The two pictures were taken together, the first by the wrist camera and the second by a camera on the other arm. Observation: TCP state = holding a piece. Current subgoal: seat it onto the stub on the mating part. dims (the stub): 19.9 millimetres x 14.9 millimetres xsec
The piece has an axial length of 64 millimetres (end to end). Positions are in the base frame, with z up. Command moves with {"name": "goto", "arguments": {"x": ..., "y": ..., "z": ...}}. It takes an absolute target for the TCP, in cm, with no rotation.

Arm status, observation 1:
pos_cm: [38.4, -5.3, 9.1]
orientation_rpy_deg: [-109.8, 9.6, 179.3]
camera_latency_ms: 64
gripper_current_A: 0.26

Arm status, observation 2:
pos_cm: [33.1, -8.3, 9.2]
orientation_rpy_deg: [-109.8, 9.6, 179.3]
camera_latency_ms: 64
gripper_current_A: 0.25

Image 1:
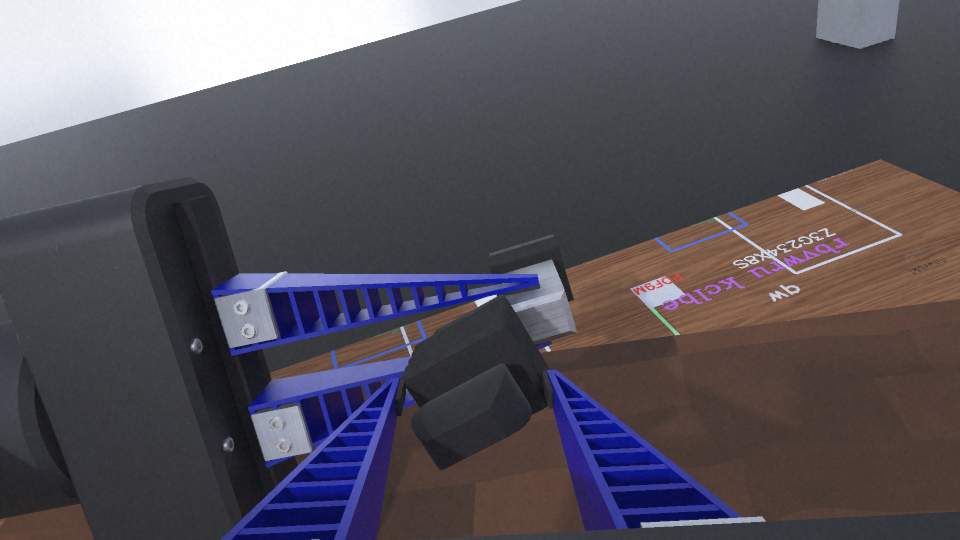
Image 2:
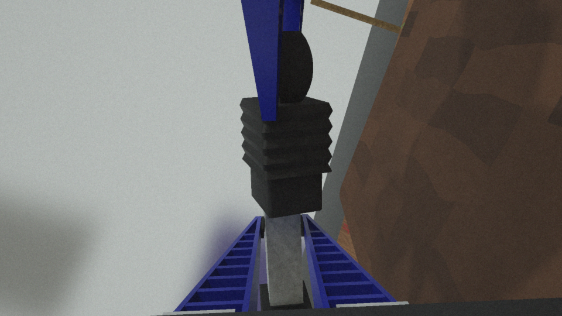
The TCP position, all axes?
[33.1, -8.3, 9.2]
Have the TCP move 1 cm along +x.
{"name": "goto", "arguments": {"x": 34.1, "y": -8.3, "z": 9.2}}
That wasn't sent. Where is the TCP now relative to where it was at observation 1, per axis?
[-5.3, -3.0, 0.1]
